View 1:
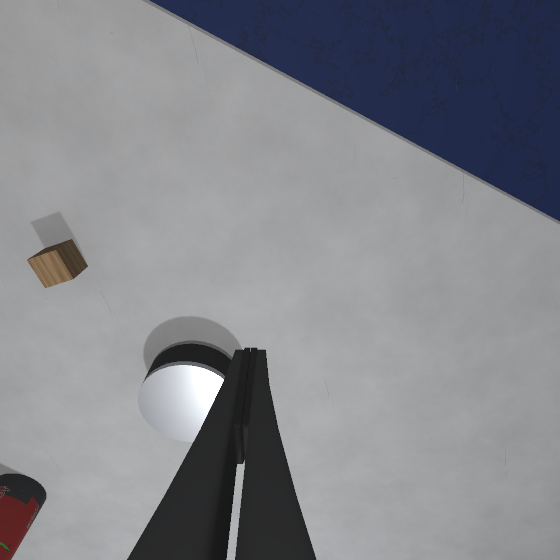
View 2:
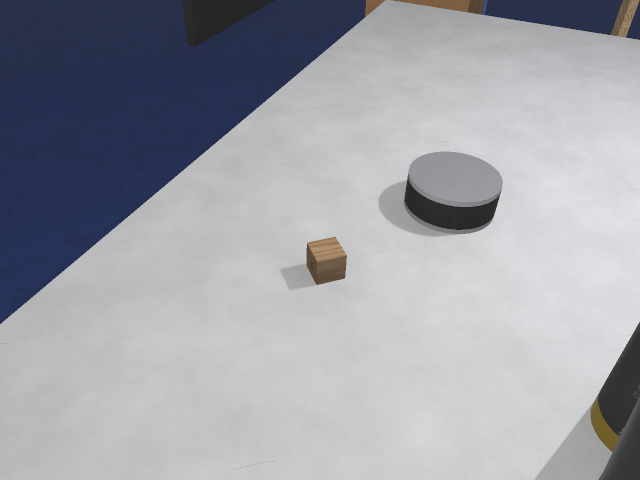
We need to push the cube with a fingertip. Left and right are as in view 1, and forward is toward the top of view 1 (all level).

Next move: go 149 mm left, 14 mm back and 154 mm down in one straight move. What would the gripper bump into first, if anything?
Nothing
